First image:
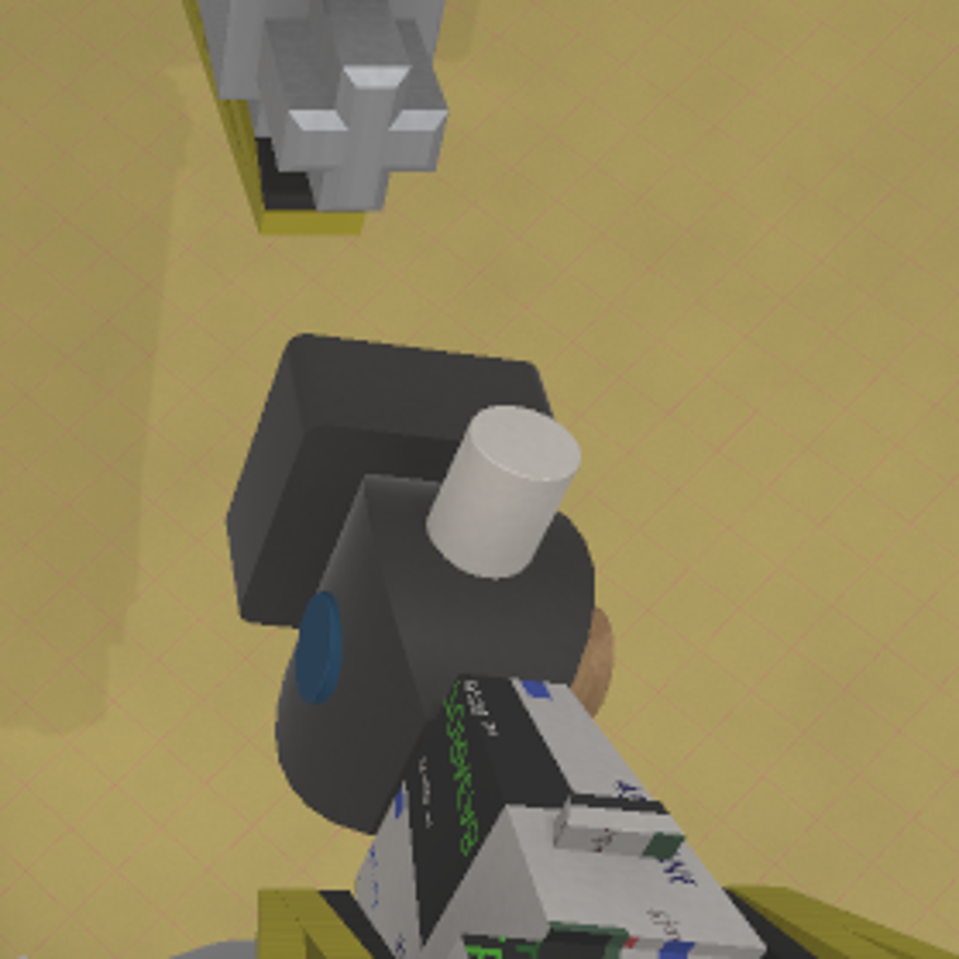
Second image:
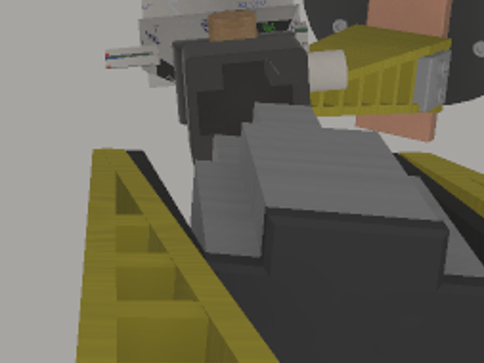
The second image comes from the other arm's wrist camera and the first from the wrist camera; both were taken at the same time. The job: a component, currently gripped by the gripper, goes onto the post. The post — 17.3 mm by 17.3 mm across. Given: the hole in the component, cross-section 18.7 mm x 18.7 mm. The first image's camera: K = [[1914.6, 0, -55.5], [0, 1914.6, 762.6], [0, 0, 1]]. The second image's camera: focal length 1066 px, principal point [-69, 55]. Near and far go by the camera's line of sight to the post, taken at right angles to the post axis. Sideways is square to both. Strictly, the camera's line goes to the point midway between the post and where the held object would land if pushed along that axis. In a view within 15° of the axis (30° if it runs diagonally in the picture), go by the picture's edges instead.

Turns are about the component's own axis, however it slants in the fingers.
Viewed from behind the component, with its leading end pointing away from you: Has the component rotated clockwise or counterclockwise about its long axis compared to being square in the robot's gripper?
Clockwise

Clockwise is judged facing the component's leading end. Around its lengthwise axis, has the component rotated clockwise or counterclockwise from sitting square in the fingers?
Counterclockwise

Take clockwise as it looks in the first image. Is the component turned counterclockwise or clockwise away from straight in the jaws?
Clockwise

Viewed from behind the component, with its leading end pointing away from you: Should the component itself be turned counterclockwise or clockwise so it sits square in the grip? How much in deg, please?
Counterclockwise, 8 degrees

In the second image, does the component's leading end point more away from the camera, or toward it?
Toward
